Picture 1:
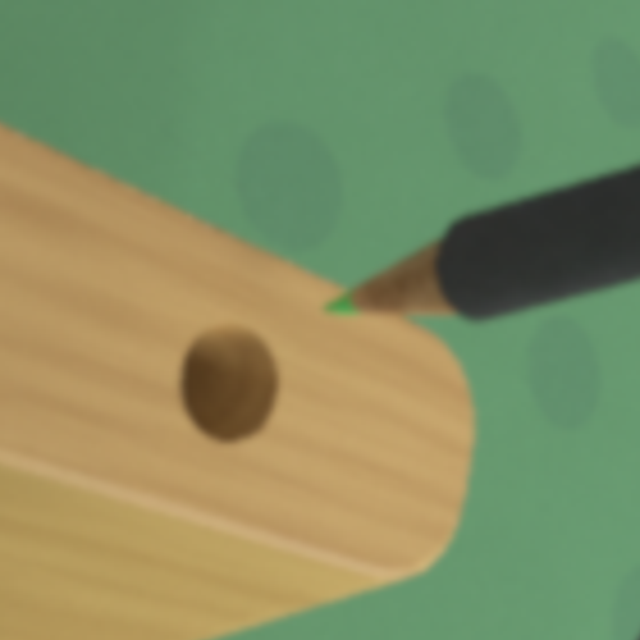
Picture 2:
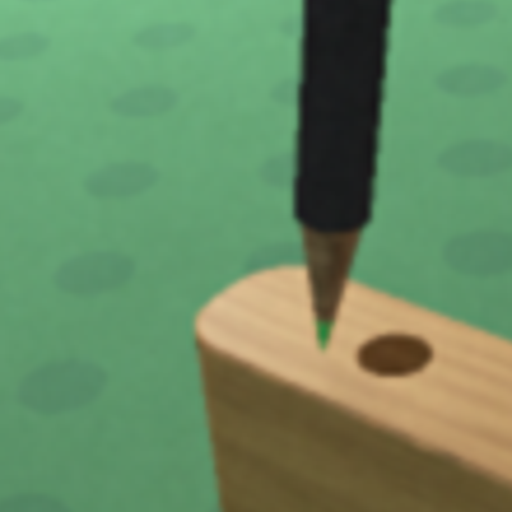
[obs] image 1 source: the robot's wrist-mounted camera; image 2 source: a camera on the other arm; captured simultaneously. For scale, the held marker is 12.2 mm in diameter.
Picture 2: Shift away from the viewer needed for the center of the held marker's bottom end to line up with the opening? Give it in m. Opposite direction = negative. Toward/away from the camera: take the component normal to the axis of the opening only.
0.0029
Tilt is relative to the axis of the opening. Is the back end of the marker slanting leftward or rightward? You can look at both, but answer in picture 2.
It slants rightward.
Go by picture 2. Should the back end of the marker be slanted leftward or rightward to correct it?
It should be slanted leftward.
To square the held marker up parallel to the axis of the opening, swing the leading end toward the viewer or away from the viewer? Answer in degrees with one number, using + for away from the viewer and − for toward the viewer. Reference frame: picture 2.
3
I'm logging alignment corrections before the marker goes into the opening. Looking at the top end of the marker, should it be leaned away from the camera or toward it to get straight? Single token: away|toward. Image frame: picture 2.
toward
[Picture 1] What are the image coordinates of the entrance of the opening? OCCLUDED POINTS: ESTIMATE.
[230, 382]
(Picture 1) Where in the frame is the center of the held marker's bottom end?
[327, 308]
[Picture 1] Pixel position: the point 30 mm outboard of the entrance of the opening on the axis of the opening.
[454, 302]
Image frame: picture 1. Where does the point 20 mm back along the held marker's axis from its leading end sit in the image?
[455, 273]
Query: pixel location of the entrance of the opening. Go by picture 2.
[394, 354]
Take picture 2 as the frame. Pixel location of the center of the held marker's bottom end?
[322, 348]
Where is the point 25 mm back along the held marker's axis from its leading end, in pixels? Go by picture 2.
[333, 204]
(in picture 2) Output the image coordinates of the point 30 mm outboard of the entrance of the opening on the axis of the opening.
[390, 186]
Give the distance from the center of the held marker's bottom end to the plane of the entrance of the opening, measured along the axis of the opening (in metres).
0.0041
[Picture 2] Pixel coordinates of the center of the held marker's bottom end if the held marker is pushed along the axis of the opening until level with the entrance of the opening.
[324, 369]
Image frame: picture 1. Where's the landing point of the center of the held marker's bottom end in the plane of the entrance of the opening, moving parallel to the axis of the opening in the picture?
[299, 318]
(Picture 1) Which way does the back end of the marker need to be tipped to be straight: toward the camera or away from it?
The back end needs to be tipped away from the camera.
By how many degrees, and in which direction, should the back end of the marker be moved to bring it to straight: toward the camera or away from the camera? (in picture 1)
7°, away from the camera
